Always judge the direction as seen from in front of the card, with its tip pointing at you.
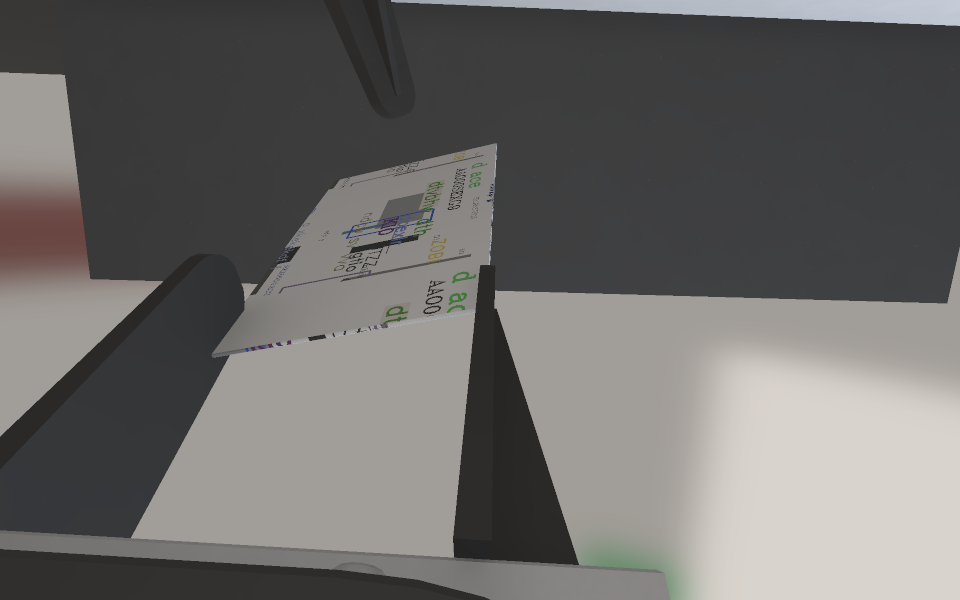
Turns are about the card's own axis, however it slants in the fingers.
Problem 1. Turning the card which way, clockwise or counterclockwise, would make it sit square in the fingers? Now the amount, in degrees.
15 deg counterclockwise
